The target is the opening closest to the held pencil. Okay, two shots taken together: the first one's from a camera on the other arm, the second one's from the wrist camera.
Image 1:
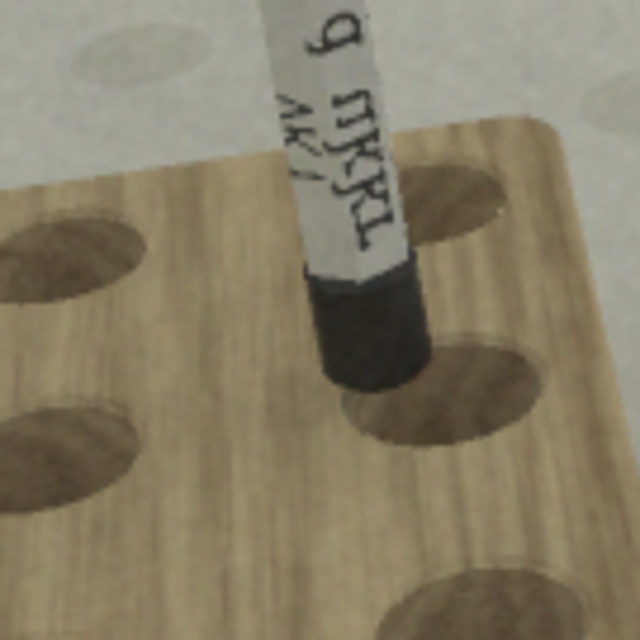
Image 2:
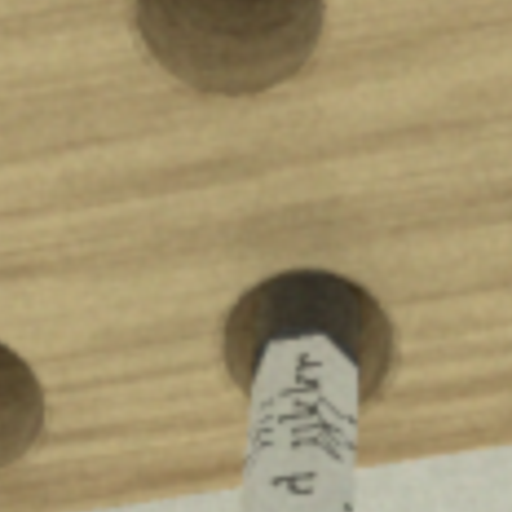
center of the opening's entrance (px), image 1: (445, 387)
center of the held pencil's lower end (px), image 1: (379, 369)
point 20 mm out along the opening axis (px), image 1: (409, 163)
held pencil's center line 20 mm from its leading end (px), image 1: (339, 147)
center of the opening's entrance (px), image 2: (307, 350)
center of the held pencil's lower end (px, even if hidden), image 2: (310, 311)
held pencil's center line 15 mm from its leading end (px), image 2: (303, 407)
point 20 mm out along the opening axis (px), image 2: (305, 482)
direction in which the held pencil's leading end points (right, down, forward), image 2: [0.00, -0.60, 0.80]
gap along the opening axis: 0.0019 m
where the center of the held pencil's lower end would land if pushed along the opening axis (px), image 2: (310, 300)
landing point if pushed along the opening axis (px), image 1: (382, 389)
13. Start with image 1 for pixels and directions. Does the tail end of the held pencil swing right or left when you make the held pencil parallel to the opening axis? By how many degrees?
0.2° right
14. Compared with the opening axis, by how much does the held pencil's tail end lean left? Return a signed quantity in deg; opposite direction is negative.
0.2
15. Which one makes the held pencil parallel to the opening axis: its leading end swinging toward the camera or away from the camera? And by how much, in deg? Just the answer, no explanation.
1.4° toward
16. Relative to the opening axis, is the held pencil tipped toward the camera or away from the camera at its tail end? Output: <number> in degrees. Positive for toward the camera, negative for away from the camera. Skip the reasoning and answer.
1.4
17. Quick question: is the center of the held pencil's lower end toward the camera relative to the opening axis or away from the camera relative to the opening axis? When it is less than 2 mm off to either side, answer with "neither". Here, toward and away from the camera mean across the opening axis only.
neither
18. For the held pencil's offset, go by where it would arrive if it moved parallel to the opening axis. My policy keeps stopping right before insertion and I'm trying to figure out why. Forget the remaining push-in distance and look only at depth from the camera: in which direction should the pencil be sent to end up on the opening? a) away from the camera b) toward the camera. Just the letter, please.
b
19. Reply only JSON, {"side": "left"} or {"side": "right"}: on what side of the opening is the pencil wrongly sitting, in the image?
{"side": "left"}
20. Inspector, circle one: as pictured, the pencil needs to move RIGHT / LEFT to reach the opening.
Right
